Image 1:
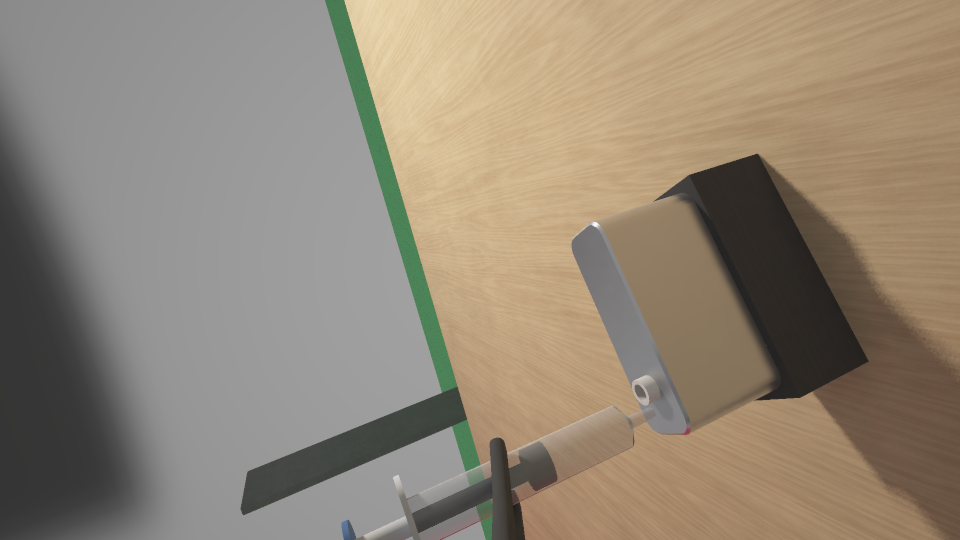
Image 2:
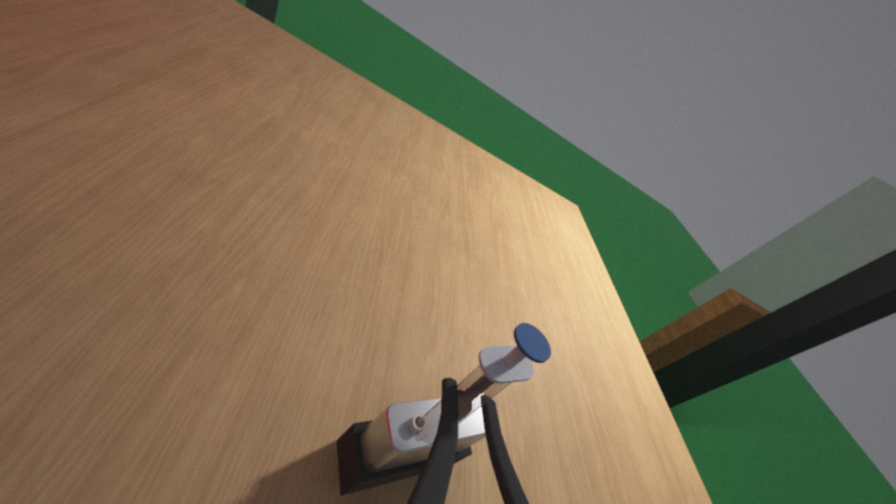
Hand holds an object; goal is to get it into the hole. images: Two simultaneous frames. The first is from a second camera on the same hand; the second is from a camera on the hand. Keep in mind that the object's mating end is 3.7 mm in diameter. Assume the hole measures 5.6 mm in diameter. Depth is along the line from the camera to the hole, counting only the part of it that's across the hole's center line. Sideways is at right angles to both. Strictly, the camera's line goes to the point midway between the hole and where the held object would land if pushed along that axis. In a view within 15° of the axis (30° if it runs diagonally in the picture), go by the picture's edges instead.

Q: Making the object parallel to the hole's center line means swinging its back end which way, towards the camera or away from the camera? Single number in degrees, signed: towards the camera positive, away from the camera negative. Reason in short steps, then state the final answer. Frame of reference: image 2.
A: If it were straight, the object would be seen about 31° from end-on
It's seen about 33° from end-on
Its back end leans 33 - 31 = 2° away from the camera, so its leading end points towards the camera
So: 2
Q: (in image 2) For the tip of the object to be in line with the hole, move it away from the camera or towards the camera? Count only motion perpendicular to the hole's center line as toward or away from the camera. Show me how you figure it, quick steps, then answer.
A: Image 2: leading end at [417, 438], hole at [419, 422]
Image 1: leading end at [652, 412], hole at [640, 392]
Let g be the gap along the axis, d the offset away from image 2's camera, and s the offset downward in image 2
s ≈ 5.7 mm
In image 2 it looks -4.8 mm out along the axis: 0.54 g + 0.84 d - 0.02 s = -4.8
In image 1 it looks -0.5 mm out along the axis: 0.88 g + 0.1 d - 0.47 s = -0.5
Solving: g = 3.4 mm, d = -7.7 mm
So: Away
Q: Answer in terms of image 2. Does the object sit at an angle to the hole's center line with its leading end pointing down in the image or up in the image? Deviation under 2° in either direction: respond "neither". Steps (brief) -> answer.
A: Leading end at [417, 438]
50 mm back along its center line: [472, 392]
If it were straight, that would be at [474, 398]
The difference has a component of 5.9 px up in the image
At about 2.63 px/mm, that's 5.9 / 2.63 = 2.2 mm
Its back end leans asin(2.2 / 50) = 3° that way, so its leading end points down in the image
So: Down
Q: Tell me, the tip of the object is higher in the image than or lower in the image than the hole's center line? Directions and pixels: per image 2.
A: Lower
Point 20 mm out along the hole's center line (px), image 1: [586, 417]
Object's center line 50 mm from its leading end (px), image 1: [497, 484]
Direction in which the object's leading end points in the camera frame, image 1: [0.91, -0.31, 0.27]
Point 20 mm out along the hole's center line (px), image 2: [439, 407]
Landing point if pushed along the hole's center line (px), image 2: [414, 440]
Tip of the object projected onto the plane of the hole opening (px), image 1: [661, 407]
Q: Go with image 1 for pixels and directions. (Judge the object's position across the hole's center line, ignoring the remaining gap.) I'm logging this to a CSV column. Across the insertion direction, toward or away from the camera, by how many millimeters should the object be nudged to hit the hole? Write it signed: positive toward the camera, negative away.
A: -7.1
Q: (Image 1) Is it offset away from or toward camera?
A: Toward
